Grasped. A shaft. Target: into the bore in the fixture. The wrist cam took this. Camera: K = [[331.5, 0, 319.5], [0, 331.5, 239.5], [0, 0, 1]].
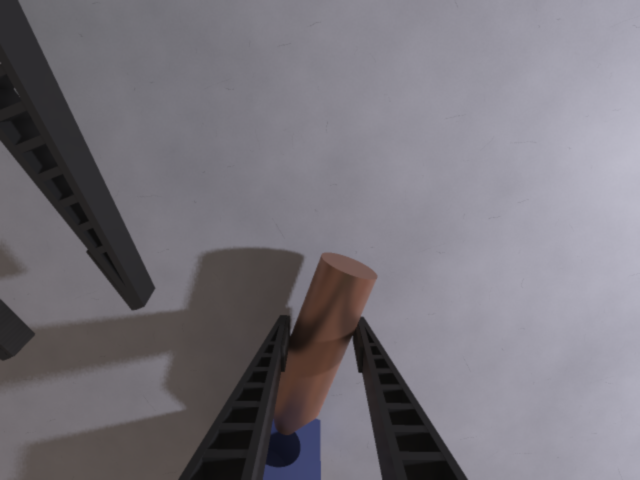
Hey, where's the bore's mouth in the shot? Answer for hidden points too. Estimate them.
(274, 441)

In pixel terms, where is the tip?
(284, 425)

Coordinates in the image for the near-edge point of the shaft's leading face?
(281, 433)

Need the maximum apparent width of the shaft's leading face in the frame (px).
22 px

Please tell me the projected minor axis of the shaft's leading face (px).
16 px

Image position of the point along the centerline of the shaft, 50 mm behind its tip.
(313, 354)

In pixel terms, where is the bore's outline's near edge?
(265, 464)

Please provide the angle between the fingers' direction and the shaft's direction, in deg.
90°

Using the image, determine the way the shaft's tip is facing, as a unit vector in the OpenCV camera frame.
[-0.34, 0.91, 0.23]

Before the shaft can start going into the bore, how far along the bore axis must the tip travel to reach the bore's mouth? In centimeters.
1.49 cm

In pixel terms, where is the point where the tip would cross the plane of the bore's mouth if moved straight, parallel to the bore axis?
(276, 445)

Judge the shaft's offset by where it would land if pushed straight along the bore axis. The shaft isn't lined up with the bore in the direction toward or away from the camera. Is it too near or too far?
Too near

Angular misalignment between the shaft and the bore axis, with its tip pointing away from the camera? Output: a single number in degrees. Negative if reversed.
0

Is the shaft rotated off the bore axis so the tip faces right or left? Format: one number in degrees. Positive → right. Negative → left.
0

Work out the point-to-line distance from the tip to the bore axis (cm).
0.30 cm

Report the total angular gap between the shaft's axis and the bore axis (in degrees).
0°
